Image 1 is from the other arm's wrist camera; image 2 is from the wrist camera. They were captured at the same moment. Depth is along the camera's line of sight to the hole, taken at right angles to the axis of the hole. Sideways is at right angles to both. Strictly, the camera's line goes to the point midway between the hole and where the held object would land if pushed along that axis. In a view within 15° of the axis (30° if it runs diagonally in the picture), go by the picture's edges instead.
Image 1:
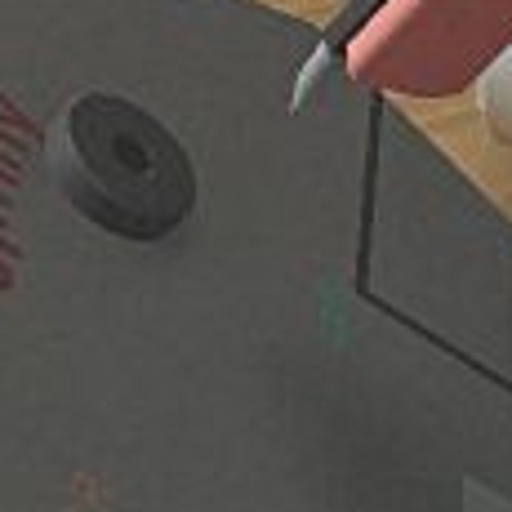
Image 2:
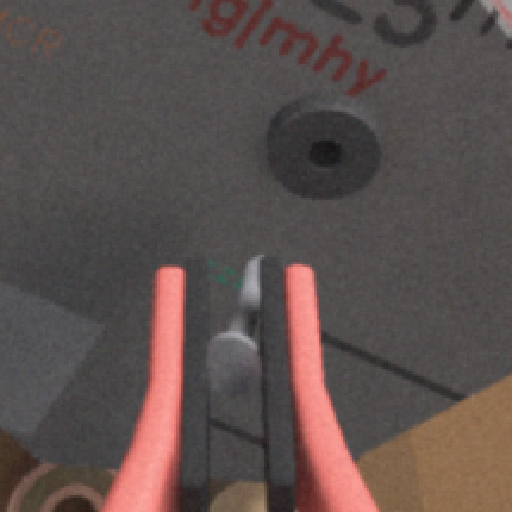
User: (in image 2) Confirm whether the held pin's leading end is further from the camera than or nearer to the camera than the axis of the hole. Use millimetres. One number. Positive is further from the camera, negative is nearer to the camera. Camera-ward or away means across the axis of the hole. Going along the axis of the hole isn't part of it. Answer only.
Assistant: +1.4

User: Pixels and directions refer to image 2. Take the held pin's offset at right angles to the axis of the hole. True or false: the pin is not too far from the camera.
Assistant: False

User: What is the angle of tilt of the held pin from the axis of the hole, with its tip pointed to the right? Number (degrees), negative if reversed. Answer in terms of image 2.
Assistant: +6

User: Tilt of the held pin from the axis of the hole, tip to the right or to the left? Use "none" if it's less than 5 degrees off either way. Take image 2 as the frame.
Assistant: Right

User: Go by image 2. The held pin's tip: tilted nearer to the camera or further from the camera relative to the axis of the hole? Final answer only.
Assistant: Further

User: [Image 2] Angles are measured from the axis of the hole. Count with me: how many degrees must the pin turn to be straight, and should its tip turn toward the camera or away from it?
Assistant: 18 degrees, toward the camera.
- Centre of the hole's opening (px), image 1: (133, 153)
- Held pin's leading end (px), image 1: (294, 110)
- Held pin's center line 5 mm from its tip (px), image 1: (316, 78)
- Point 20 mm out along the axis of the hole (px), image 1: (261, 11)
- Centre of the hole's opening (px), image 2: (325, 155)
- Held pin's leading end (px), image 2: (261, 256)
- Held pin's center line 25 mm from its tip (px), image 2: (235, 350)
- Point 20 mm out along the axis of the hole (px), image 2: (337, 257)
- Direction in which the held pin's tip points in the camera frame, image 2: [0.15, -0.16, 0.98]
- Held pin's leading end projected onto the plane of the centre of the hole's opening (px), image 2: (257, 169)
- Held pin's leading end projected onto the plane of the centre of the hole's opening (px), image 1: (179, 231)
